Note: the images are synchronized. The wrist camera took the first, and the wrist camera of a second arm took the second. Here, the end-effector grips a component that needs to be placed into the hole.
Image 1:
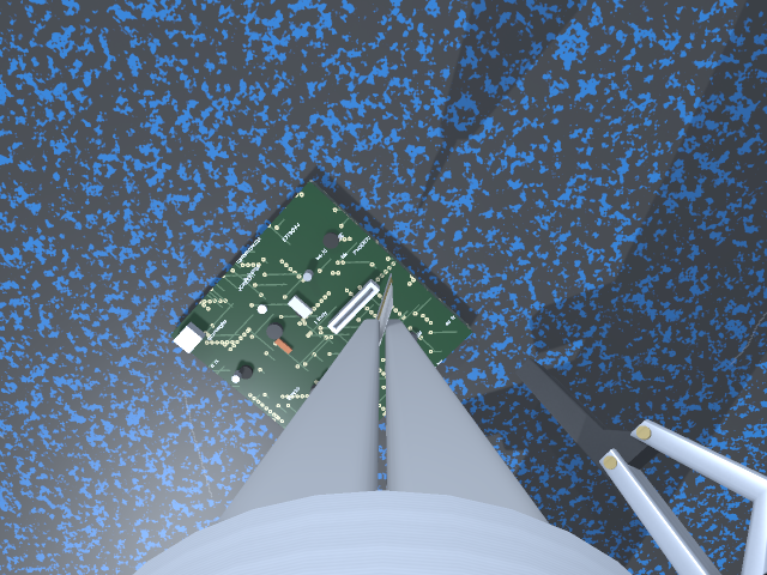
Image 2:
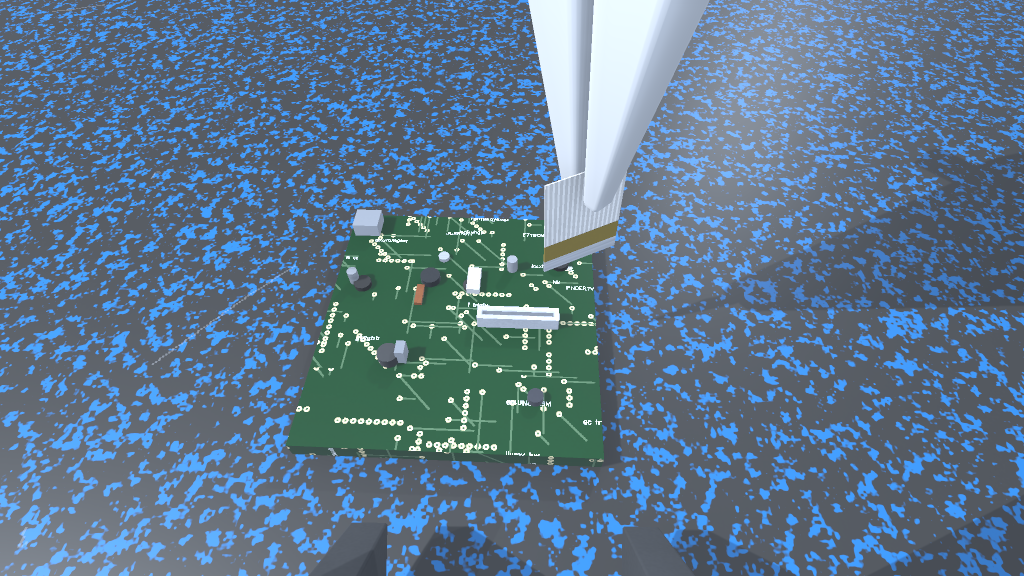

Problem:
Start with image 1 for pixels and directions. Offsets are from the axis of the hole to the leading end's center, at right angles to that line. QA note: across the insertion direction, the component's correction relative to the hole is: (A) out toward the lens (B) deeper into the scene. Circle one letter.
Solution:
B

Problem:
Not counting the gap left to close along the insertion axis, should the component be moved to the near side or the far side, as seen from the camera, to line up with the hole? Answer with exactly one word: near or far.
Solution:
far

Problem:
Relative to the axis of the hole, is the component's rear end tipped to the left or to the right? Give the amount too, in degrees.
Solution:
right, 1°

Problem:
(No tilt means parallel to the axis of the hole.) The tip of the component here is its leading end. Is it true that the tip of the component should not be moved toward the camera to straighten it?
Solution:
Yes

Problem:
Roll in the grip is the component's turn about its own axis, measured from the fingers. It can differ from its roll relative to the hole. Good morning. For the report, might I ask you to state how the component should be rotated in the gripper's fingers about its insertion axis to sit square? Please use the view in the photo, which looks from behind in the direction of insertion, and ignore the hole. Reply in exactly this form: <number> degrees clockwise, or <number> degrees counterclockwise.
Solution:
17 degrees counterclockwise

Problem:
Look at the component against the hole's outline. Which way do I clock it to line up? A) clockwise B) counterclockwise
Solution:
A
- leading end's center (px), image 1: [382, 301]
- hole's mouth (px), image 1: [353, 308]
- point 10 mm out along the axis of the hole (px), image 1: [352, 316]
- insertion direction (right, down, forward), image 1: [0.01, -0.28, 0.96]
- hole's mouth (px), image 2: [518, 313]
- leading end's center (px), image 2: [579, 257]
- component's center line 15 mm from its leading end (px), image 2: [583, 219]
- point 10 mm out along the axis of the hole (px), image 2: [518, 293]
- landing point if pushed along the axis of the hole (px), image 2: [571, 315]
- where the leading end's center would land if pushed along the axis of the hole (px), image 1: [382, 280]
